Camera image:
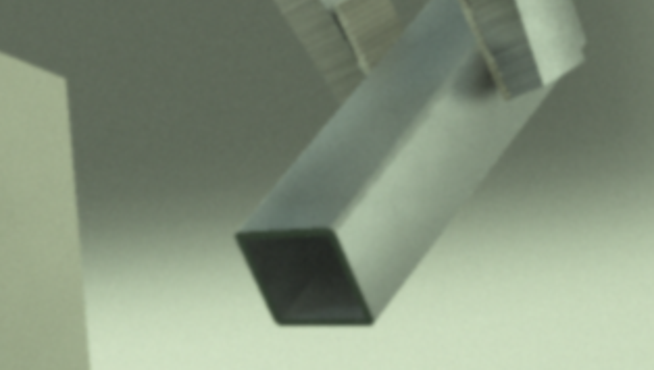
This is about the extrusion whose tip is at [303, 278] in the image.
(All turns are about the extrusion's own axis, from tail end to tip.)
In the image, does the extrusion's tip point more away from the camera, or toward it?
toward

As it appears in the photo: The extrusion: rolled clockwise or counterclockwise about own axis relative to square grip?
clockwise

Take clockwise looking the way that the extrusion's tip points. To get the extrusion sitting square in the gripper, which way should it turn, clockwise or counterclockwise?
clockwise

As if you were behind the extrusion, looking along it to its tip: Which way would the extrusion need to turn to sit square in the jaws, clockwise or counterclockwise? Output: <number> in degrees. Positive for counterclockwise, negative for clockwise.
-15
